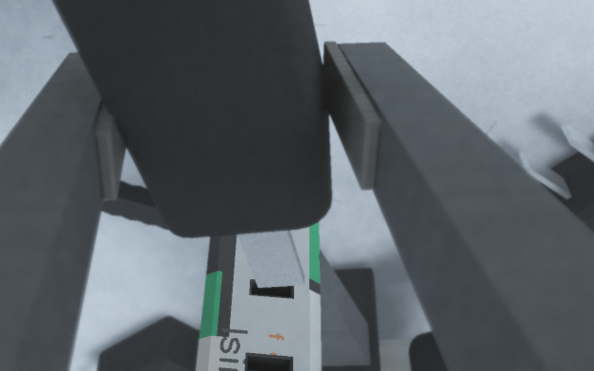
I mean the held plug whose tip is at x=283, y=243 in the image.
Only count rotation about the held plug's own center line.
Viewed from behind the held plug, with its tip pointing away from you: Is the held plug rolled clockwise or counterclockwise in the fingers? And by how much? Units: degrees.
clockwise, 8°

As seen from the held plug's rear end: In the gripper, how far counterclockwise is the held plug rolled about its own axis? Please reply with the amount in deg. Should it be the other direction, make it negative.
-8

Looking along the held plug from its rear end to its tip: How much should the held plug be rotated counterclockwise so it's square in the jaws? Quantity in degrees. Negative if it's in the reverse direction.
+8
